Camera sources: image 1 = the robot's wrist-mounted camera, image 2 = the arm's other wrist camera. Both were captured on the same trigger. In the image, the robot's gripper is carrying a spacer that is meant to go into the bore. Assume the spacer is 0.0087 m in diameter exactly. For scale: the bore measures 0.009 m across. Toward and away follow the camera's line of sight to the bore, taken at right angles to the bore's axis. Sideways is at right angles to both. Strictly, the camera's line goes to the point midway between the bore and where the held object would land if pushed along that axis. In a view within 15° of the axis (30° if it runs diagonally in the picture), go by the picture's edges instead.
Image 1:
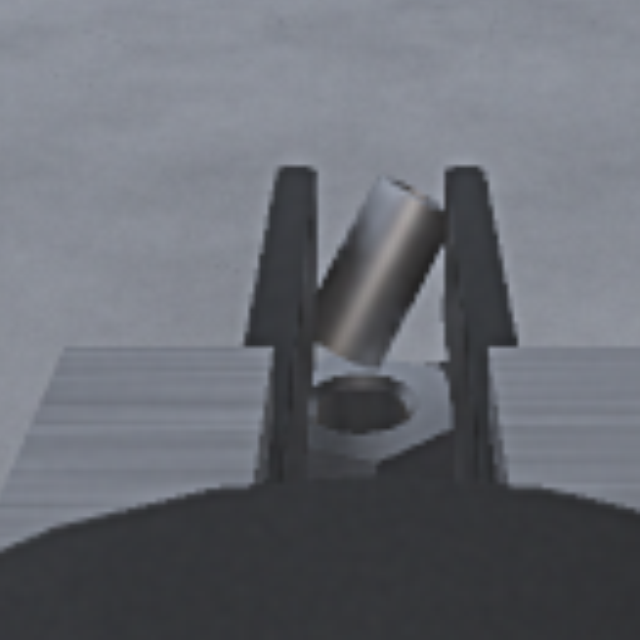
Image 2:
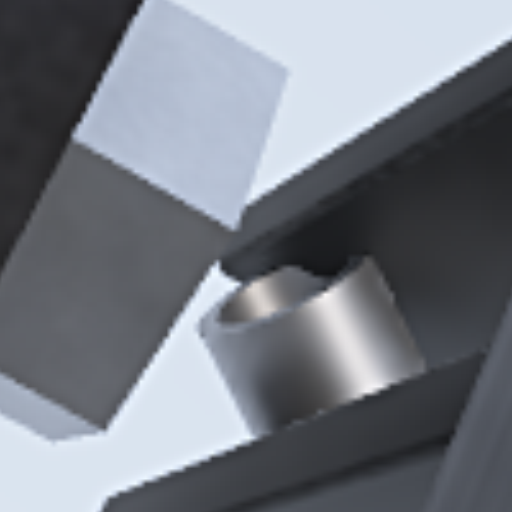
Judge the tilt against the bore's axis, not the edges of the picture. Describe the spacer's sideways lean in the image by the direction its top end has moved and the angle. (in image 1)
Right, 28°
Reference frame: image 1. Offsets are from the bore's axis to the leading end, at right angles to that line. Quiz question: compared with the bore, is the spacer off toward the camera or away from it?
Away from it
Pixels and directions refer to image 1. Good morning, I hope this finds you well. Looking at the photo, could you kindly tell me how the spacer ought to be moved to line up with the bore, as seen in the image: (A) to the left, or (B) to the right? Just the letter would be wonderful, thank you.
B
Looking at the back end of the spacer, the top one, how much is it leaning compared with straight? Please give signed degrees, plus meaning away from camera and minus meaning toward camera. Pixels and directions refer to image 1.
+17°
